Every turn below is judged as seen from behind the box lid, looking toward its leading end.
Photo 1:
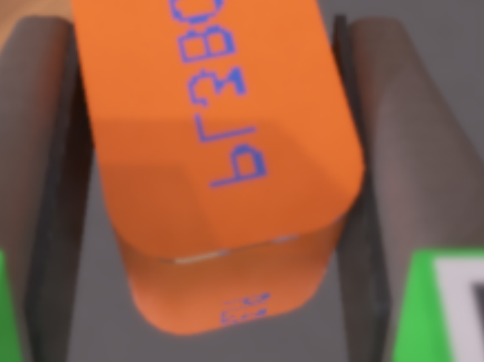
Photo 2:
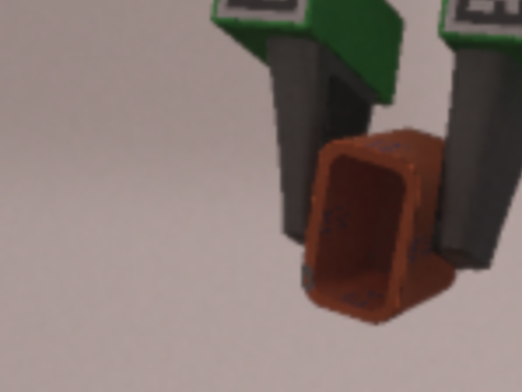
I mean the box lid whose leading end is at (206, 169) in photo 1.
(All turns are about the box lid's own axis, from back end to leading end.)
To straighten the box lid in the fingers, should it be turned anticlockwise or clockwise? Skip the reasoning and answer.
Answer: clockwise
